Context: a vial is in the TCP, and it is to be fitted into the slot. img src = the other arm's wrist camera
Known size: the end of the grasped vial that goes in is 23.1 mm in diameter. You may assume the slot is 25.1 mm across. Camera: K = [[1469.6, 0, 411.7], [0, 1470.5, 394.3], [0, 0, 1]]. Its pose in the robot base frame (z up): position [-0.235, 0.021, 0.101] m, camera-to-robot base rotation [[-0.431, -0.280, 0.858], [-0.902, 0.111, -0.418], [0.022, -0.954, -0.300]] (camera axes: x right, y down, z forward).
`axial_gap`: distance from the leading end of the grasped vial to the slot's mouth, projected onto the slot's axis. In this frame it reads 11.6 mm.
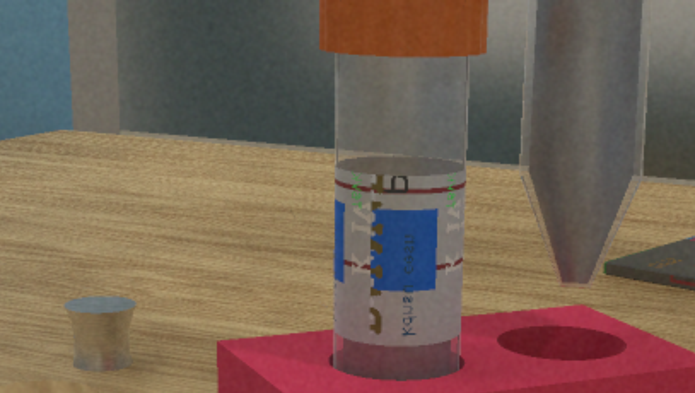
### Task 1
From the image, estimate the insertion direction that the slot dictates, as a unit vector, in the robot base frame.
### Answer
[0.00, 0.00, -1.00]

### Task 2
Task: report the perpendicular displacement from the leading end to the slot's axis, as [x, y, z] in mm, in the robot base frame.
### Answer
[3.1, 0.3, 0.0]

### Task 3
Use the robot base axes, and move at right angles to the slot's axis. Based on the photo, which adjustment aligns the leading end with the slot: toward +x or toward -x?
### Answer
+x

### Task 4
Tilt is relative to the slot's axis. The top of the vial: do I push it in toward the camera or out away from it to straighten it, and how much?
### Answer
In toward the camera, 14 degrees

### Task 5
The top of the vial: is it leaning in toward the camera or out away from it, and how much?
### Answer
Out away from the camera, 14 degrees

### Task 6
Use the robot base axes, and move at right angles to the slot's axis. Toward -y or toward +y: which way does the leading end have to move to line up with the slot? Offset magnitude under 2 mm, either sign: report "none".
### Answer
none

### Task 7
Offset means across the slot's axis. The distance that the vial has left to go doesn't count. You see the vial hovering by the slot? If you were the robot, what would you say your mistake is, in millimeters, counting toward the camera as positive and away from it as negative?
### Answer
+2.5 mm

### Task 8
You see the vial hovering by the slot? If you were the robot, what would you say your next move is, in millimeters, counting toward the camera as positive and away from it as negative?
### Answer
-2.5 mm

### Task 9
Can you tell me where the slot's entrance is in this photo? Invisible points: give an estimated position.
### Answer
[561, 342]

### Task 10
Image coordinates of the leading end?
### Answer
[575, 287]

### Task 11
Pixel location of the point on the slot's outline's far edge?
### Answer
[562, 326]

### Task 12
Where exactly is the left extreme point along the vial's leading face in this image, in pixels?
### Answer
[559, 286]

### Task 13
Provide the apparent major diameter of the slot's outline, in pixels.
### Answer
129 px

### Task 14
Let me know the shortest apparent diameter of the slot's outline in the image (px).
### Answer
34 px

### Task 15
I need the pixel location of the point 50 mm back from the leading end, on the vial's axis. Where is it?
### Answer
[588, 19]

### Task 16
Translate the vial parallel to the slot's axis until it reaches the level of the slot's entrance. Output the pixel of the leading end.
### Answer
[571, 346]

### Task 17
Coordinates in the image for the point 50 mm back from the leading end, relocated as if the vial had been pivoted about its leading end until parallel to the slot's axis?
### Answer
[590, 14]
